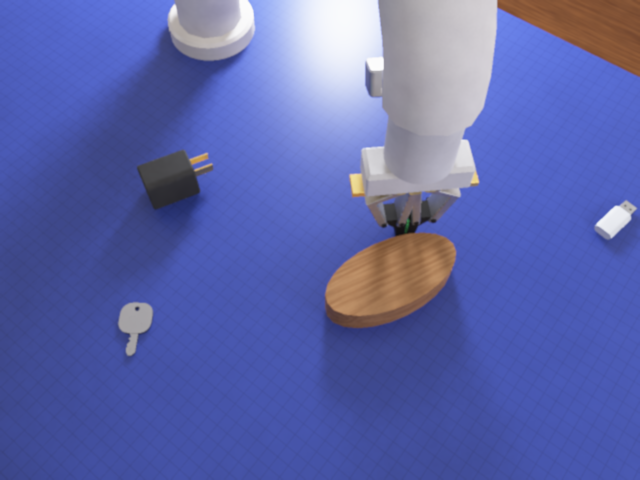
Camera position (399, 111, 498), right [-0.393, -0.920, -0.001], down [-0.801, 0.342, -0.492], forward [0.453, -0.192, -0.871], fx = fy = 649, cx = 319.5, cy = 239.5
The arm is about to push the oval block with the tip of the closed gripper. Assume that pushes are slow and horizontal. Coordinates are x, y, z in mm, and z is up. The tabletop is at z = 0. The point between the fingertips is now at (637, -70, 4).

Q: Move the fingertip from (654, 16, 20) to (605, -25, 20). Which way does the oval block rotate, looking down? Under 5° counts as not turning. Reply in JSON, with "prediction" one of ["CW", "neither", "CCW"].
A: {"prediction": "neither"}
